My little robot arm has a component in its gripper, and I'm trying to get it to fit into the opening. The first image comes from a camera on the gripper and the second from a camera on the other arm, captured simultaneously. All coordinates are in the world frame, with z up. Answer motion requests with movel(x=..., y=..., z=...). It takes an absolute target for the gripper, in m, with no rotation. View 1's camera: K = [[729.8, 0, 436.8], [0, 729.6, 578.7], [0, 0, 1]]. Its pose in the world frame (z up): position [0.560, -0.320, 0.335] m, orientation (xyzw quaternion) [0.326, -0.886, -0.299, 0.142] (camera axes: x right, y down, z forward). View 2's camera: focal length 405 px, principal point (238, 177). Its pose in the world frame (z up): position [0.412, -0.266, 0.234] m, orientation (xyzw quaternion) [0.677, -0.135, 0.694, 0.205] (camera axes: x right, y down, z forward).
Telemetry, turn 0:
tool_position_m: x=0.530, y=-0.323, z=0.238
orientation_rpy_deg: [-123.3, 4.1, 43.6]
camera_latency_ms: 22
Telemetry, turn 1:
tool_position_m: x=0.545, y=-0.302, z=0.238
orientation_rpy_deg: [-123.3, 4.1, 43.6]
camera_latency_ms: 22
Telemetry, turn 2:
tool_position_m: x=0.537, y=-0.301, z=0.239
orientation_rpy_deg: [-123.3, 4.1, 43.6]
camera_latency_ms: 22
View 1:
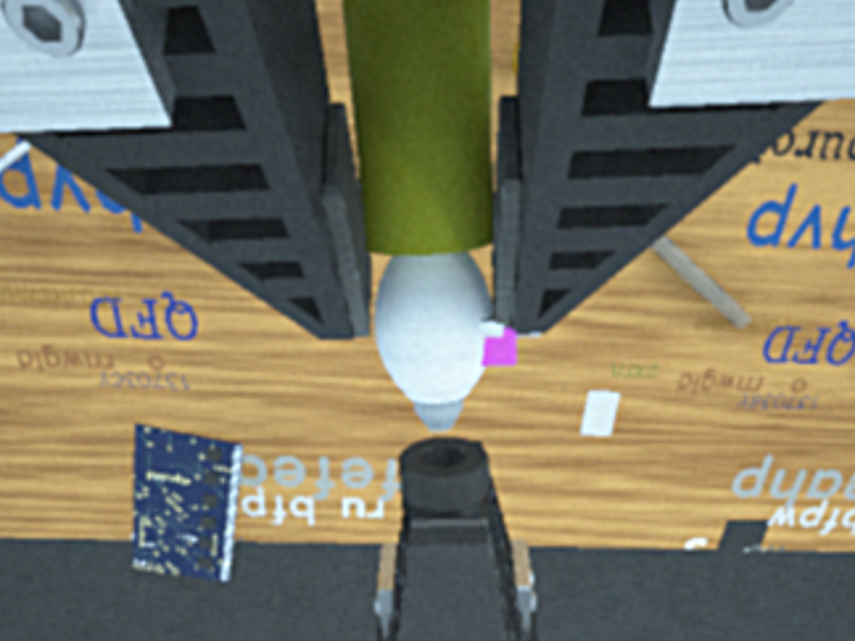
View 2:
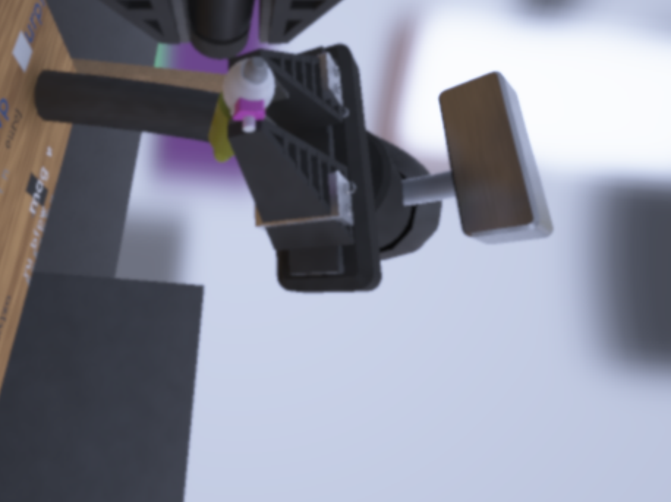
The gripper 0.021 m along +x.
movel(x=0.558, y=-0.301, z=0.239)

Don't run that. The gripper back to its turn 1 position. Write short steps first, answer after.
Now at x=0.537, y=-0.301, z=0.239
Move by x=0.008, y=-0.001, z=-0.001
x: 0.537 + 0.008 = 0.545
y: -0.301 - 0.001 = -0.302
z: 0.239 - 0.001 = 0.238
Answer: movel(x=0.545, y=-0.302, z=0.238)

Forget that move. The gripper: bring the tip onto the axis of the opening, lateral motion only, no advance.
movel(x=0.536, y=-0.301, z=0.228)
